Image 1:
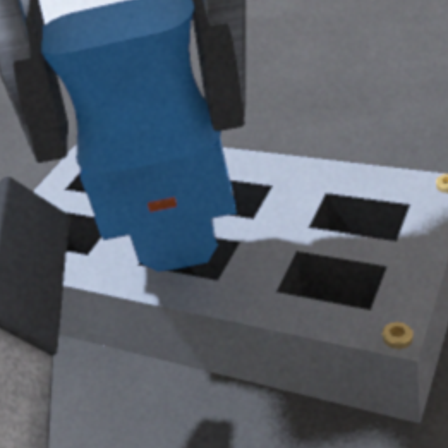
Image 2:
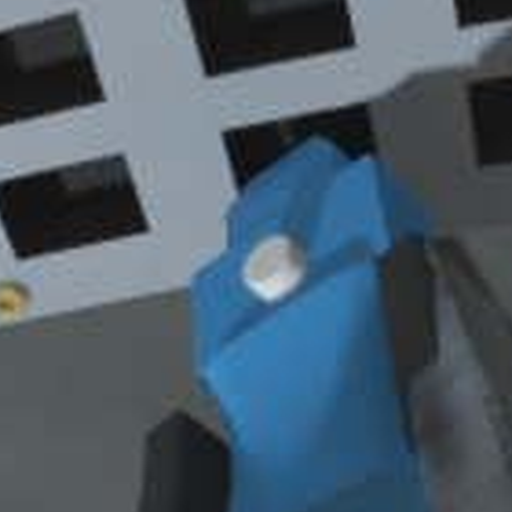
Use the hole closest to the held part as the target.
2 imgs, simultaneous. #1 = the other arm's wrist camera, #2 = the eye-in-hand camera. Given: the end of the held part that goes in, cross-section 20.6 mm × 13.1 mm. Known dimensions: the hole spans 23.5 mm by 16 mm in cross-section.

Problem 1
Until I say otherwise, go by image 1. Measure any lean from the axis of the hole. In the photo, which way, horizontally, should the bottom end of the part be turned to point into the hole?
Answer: Left
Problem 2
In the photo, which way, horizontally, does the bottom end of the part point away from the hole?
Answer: Right
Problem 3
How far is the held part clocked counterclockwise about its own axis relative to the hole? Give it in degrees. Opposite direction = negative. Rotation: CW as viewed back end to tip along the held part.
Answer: 28
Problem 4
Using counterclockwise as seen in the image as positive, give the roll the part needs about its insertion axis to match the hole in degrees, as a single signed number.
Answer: -28
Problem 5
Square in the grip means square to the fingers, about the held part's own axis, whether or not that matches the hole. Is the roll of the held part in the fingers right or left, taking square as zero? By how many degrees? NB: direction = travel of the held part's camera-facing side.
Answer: Left, 2°
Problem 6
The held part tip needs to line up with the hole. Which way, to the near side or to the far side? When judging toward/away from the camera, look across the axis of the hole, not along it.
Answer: Far side
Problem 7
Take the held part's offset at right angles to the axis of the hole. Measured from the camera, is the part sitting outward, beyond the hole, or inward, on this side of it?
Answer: Inward
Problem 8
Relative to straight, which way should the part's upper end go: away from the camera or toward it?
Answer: Its upper end should go away from the camera.
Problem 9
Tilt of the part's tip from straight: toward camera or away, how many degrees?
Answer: Away, 4°
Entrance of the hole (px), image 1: [189, 253]
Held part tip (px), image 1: [181, 255]
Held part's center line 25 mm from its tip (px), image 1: [160, 185]
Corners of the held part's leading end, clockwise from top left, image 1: [155, 249], [204, 239], [207, 262], [157, 272]
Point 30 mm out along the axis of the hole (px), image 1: [170, 161]
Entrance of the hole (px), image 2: [303, 158]
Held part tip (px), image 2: [299, 174]
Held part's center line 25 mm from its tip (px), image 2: [312, 277]
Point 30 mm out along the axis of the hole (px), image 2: [317, 268]
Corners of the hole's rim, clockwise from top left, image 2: [219, 130], [367, 101], [384, 185], [242, 213]
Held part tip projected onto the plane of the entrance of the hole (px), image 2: [299, 171]
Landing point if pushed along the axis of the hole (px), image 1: [181, 258]
